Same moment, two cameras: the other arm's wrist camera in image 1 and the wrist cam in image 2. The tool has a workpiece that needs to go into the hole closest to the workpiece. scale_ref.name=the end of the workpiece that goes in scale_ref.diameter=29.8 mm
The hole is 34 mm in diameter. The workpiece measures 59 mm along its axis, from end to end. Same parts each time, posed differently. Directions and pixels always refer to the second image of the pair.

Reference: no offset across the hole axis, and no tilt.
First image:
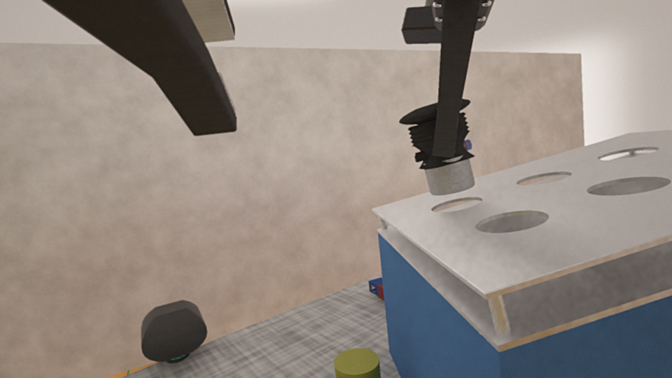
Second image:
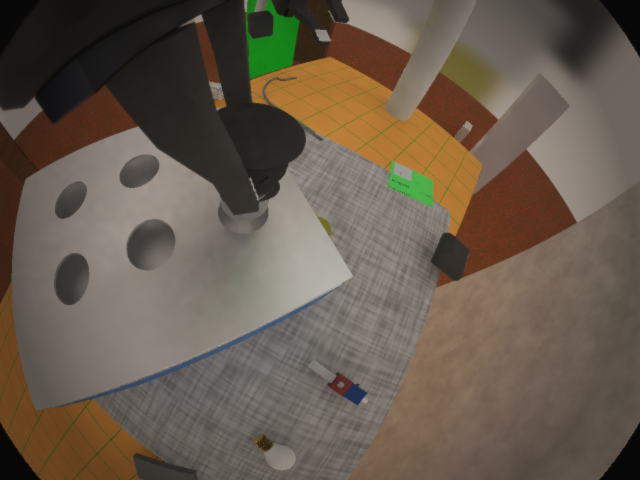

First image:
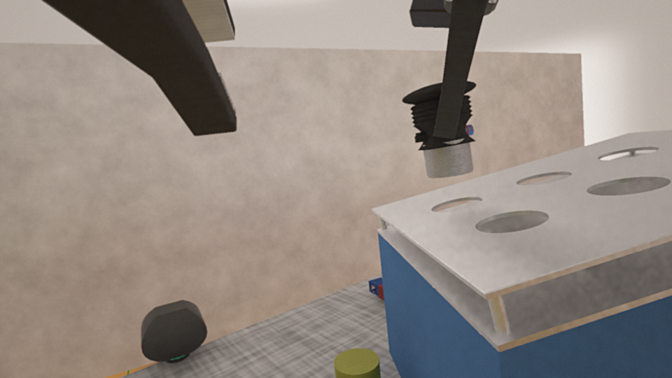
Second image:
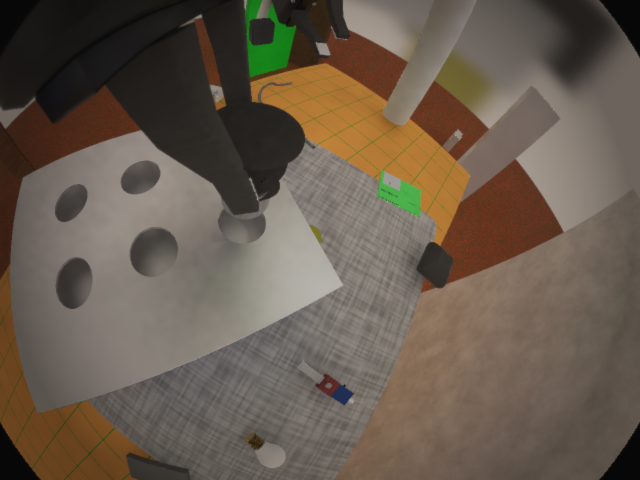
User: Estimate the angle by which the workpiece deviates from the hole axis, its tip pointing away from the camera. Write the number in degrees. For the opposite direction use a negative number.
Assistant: 2
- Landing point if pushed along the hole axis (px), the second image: (241, 217)
